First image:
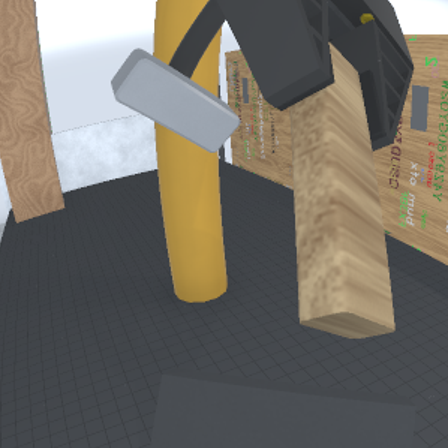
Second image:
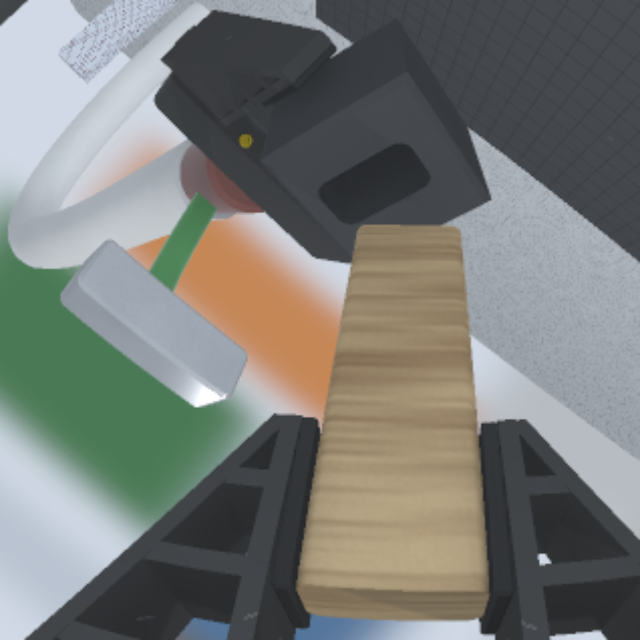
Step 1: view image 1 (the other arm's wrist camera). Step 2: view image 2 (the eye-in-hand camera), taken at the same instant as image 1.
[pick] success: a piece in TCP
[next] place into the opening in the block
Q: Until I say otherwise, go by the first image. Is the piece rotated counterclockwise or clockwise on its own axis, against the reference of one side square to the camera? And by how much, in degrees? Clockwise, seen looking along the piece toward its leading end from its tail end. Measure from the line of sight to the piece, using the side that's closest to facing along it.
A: clockwise, 30°
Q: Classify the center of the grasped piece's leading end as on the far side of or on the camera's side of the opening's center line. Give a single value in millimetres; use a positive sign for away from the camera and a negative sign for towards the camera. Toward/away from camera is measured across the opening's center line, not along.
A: 2.2
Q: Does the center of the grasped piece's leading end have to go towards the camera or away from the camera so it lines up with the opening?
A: towards
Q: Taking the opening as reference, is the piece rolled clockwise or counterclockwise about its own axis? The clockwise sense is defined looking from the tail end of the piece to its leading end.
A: clockwise
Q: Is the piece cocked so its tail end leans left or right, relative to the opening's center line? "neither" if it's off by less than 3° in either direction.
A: left
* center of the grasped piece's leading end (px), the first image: [350, 327]
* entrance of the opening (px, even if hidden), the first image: [295, 393]
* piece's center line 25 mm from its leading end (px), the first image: [342, 227]
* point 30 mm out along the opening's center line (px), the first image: [313, 262]
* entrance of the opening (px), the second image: [374, 185]
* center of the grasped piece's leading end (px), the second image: [409, 247]
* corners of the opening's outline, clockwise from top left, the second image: [312, 190], [404, 137], [435, 181], [346, 228]
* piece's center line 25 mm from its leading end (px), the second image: [405, 315]
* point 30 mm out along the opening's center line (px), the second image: [378, 267]
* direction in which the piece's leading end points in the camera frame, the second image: [0.02, -0.50, 0.86]
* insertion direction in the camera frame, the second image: [-0.09, -0.62, 0.78]
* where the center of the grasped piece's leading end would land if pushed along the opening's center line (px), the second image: [403, 206]
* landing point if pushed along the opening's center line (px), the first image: [342, 400]
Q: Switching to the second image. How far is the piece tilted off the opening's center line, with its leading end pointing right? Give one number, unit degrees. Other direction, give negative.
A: 6
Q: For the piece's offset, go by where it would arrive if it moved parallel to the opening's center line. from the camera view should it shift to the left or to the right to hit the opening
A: to the left
